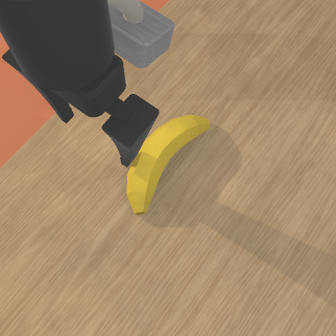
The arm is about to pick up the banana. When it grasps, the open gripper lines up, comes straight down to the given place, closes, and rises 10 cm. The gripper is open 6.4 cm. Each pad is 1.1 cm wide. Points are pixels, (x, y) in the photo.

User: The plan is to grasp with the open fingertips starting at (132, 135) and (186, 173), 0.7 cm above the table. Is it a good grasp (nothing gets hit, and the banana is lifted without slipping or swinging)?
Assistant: Yes.
